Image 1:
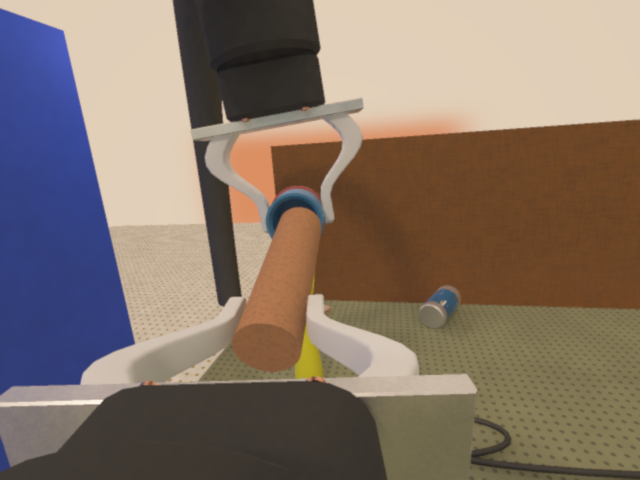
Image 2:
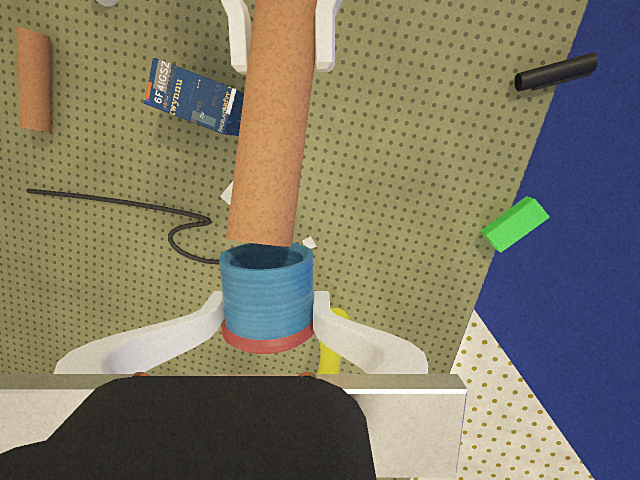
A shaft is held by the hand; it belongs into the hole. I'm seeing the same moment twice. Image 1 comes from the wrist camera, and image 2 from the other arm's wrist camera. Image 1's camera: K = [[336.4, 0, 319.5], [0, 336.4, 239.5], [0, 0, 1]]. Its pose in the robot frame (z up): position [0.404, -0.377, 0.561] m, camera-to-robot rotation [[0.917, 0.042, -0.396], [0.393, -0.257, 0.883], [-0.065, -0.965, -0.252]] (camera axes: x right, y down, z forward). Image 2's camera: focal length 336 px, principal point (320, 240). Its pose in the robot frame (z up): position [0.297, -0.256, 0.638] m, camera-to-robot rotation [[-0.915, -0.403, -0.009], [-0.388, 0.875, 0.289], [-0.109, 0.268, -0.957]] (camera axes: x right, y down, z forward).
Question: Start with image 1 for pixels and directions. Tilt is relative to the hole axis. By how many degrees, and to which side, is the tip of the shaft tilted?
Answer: 4.6° to the right
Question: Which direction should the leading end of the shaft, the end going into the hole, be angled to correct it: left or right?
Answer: left
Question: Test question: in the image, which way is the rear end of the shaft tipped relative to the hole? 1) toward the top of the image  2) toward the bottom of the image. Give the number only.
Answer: 2
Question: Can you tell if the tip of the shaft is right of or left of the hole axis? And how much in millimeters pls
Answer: 3 mm right
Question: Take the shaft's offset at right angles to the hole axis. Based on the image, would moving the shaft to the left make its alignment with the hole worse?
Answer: No
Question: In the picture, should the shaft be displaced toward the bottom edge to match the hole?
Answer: No
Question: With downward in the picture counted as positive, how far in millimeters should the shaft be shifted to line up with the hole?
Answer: -2 mm
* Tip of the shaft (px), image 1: (300, 226)
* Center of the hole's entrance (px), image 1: (294, 222)
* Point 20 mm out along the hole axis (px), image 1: (292, 229)
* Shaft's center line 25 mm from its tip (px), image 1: (293, 250)
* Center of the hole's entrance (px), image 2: (266, 254)
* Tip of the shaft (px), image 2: (259, 242)
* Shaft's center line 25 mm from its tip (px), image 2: (267, 176)
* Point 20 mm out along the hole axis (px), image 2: (264, 200)
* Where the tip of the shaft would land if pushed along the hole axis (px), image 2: (259, 252)
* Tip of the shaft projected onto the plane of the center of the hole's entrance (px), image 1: (300, 225)
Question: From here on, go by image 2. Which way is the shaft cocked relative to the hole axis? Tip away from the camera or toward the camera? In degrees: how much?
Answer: 14.4° toward
